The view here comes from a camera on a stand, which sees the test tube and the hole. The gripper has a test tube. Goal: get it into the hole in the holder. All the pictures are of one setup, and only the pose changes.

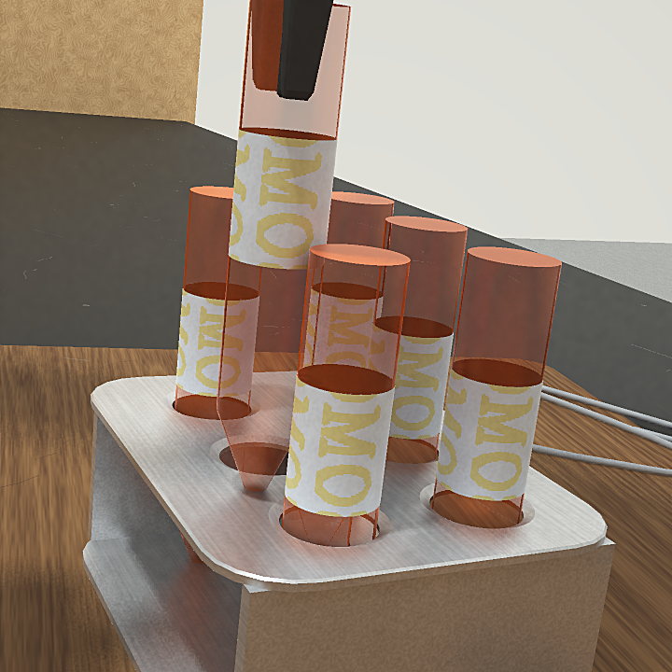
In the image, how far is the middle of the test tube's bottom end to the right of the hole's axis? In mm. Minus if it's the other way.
-1.0
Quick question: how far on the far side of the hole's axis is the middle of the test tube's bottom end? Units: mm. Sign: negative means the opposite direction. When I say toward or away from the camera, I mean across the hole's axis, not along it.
-16.1
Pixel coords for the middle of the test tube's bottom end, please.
(255, 487)
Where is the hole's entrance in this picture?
(264, 454)

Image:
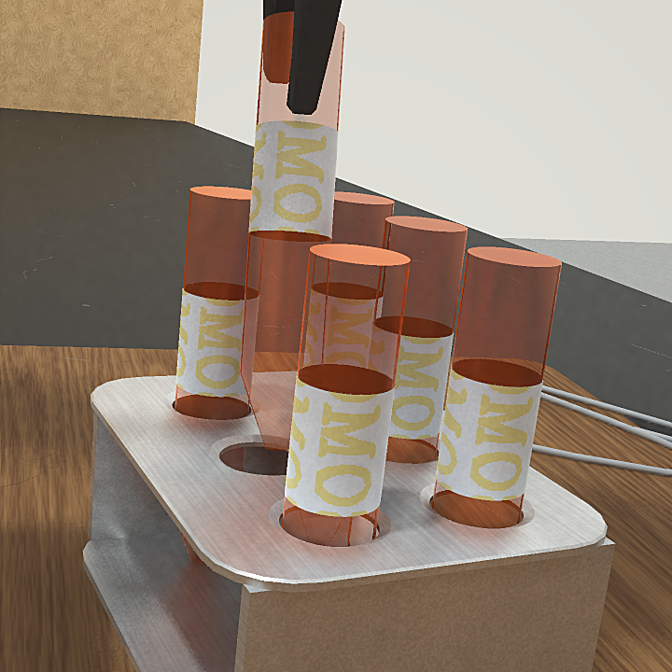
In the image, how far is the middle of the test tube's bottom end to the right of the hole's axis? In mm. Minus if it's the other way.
2.1
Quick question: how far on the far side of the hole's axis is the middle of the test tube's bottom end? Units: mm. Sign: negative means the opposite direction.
0.9
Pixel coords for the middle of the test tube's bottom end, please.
(276, 449)
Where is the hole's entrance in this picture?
(264, 454)

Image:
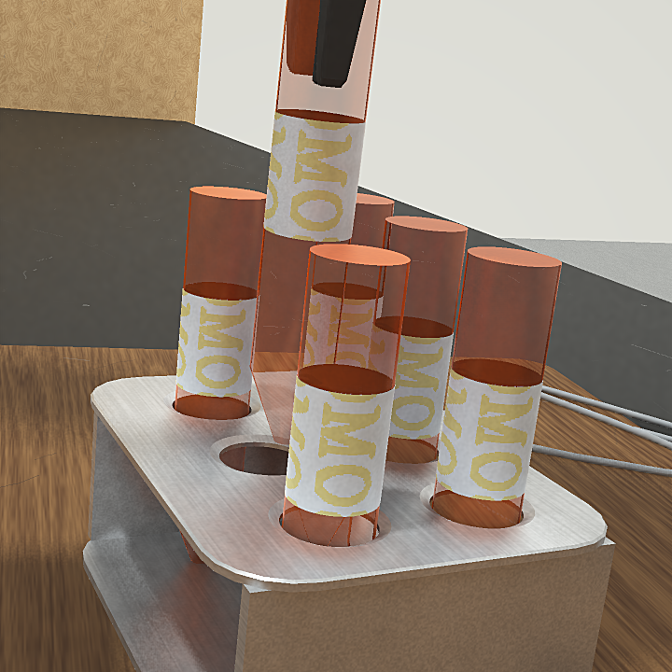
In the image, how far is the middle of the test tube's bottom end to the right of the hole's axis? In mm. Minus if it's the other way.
3.5
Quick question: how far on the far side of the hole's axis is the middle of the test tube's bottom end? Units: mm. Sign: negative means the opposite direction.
1.4
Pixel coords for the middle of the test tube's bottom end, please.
(284, 440)
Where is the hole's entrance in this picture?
(264, 454)
